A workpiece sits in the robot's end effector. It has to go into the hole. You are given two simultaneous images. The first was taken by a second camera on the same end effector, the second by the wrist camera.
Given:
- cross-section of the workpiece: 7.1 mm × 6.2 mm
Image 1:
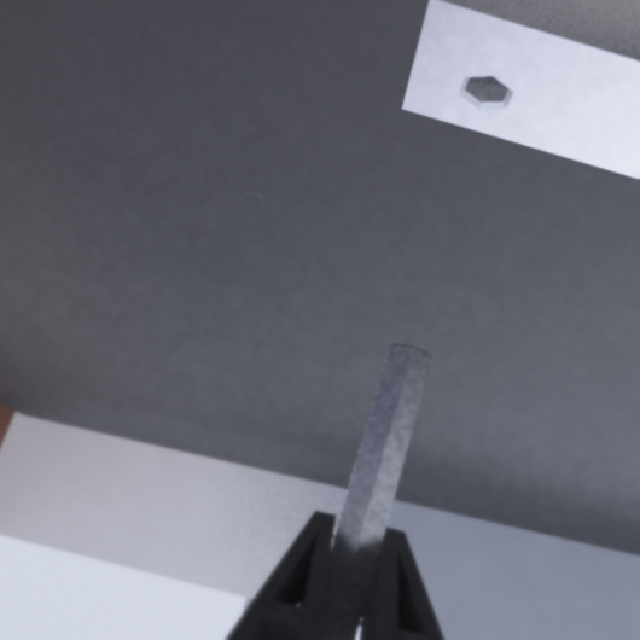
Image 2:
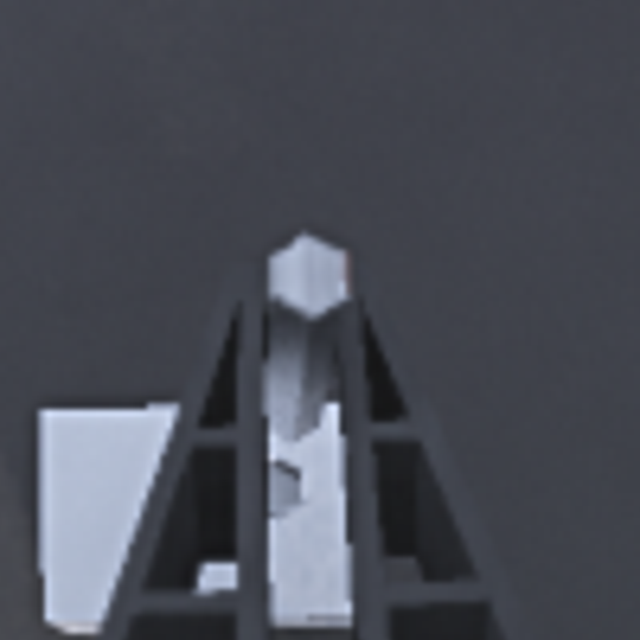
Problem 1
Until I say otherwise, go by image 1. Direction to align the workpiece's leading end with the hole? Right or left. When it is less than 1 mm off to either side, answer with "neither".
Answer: right

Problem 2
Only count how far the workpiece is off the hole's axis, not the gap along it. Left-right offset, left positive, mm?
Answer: 1.7 mm

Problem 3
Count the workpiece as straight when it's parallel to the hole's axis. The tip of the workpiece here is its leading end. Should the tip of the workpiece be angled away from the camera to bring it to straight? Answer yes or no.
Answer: yes

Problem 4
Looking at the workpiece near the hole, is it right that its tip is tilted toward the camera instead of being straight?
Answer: Yes

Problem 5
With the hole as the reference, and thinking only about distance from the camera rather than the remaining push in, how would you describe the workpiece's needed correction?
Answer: Closer to the camera

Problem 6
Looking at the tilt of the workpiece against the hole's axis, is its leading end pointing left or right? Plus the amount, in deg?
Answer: right, 2 degrees

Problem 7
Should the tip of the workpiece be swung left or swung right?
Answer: It should be swung left.
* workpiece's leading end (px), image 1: [410, 351]
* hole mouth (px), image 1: [485, 93]
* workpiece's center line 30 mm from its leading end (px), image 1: [351, 559]
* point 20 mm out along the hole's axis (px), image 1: [459, 200]
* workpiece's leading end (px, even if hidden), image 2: [290, 413]
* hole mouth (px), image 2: [277, 485]
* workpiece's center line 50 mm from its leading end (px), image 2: [308, 284]
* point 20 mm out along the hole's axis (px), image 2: [276, 463]
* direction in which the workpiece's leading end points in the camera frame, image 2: [-0.05, 0.43, 0.90]
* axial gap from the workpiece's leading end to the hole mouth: 44.9 mm
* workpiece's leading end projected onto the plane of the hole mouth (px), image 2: [288, 472]
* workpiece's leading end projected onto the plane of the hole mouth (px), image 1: [474, 96]

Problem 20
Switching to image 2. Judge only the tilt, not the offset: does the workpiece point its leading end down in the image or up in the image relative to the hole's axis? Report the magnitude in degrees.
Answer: down, 2 degrees
